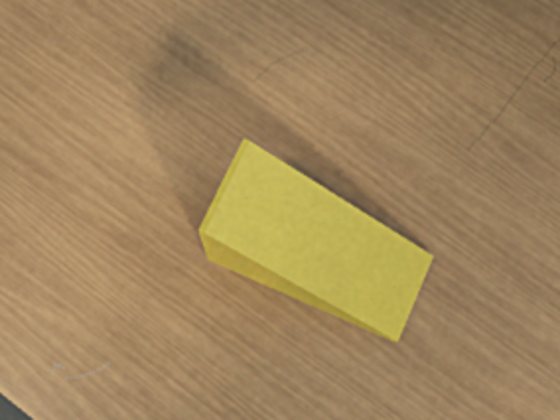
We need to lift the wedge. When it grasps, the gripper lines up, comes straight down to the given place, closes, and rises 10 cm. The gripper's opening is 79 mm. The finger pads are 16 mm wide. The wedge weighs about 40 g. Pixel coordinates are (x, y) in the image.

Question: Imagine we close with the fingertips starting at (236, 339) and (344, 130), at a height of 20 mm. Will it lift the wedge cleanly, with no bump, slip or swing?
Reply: Yes
